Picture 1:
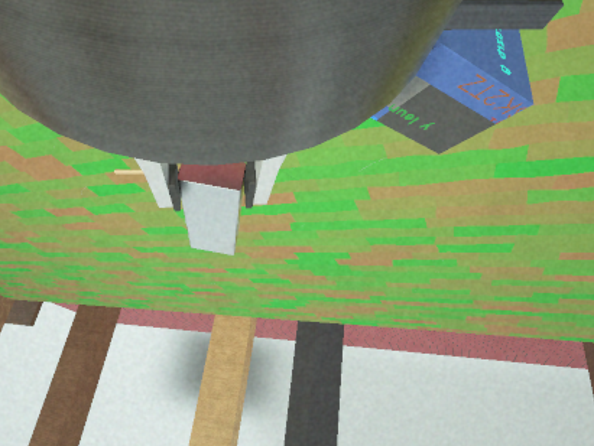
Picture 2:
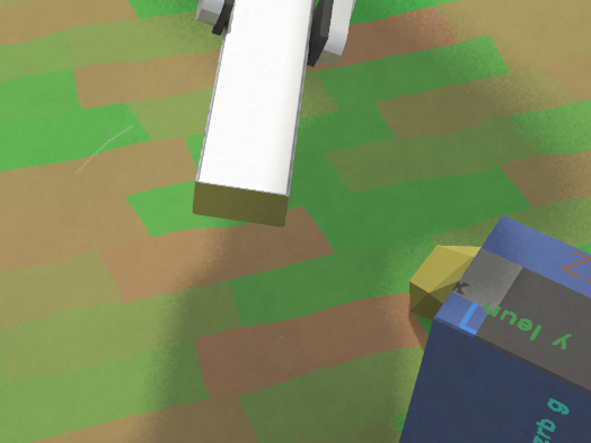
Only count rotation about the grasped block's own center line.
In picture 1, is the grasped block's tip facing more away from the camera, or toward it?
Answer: Away
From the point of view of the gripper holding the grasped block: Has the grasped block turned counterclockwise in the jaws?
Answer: No
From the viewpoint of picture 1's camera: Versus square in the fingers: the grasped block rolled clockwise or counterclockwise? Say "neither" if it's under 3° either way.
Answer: Clockwise
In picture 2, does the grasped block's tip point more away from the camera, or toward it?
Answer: Toward
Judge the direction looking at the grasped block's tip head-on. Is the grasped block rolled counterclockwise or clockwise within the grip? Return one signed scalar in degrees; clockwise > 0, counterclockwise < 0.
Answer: -14
